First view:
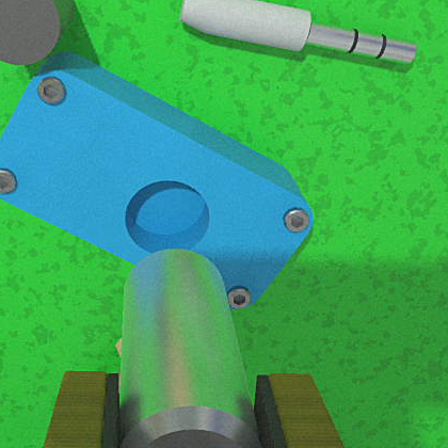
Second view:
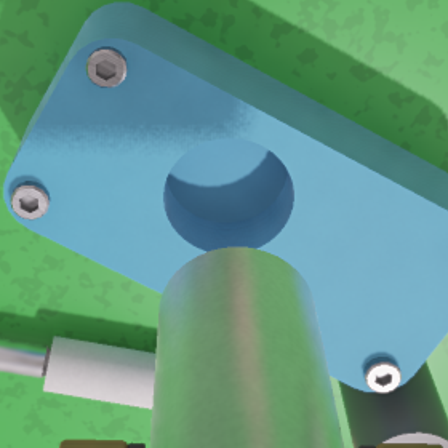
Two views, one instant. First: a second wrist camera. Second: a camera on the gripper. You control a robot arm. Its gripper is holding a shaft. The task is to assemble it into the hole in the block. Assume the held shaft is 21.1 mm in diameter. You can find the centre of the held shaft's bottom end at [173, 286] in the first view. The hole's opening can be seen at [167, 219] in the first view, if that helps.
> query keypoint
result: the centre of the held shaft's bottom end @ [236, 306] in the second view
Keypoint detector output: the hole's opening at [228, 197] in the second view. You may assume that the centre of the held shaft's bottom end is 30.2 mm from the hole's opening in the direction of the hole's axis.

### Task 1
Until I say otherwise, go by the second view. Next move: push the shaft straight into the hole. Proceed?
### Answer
Yes. It's lined up and straight, so guide it straight in.
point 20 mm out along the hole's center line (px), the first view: [170, 261]
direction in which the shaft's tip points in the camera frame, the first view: [0.00, -0.34, 0.94]
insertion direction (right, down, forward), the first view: [0.01, -0.34, 0.94]
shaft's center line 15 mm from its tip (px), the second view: [241, 379]
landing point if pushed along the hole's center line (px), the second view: [227, 199]
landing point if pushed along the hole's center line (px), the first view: [167, 217]
